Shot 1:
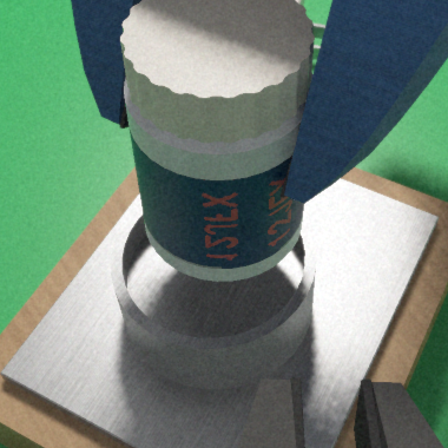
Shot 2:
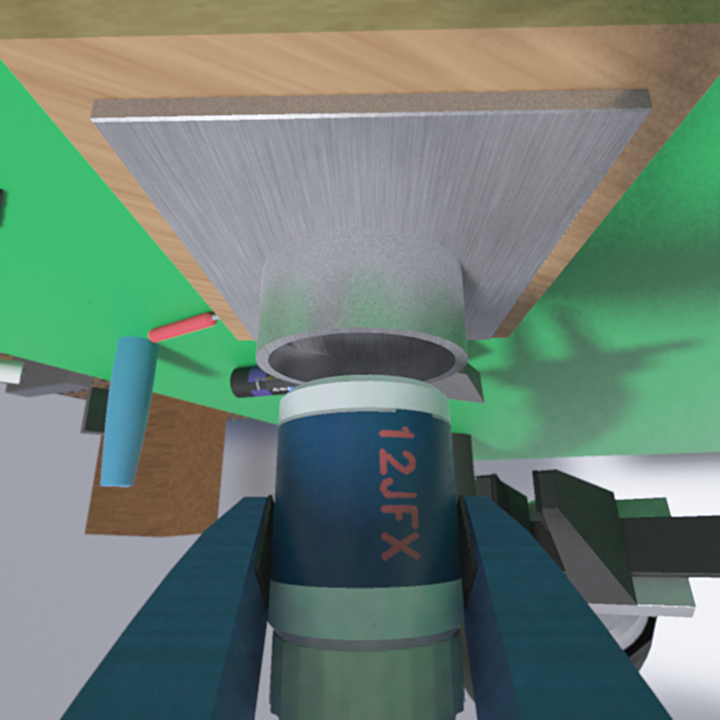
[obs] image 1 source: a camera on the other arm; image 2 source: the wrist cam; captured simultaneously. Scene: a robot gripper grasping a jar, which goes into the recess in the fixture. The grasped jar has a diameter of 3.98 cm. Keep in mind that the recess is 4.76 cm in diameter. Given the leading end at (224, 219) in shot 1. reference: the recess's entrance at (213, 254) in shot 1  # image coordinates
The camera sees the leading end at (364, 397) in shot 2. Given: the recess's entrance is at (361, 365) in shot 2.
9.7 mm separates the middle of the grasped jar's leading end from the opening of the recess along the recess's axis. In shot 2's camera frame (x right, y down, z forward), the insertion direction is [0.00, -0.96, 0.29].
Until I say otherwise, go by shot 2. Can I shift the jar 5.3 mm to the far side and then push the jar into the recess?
Not yet. Tilt the jar's tail end 2.4° to the far side, pivoting on its leading end. Then make that move, and push it straight in.
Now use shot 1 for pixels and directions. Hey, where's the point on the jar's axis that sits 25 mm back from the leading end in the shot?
(222, 153)
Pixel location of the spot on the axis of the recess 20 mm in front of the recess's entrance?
(208, 208)
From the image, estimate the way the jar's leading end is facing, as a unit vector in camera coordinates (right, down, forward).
[-0.02, 0.66, 0.75]
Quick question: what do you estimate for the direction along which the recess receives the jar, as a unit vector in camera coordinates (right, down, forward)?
[0.01, 0.64, 0.77]
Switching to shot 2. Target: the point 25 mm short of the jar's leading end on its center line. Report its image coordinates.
(365, 506)
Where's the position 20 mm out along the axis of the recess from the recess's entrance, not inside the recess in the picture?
(361, 443)
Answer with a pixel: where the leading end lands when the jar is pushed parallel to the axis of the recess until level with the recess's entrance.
(364, 359)
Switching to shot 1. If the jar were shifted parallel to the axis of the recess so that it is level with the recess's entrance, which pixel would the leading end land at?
(226, 240)
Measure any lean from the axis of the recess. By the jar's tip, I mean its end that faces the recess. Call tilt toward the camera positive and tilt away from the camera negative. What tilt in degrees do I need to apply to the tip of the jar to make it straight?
-1.6°
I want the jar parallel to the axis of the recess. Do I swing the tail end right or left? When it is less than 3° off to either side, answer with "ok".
ok
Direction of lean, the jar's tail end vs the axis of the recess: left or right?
Right
